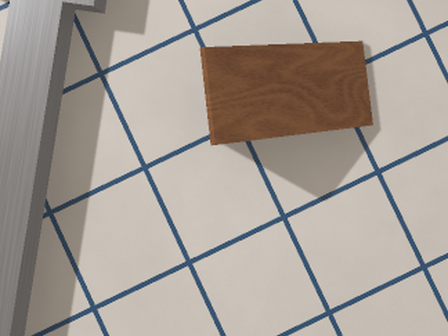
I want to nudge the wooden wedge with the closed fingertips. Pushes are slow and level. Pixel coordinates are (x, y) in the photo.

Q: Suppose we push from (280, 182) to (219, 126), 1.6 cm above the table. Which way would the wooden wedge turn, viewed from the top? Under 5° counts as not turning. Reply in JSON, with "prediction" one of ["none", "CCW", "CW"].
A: {"prediction": "CW"}
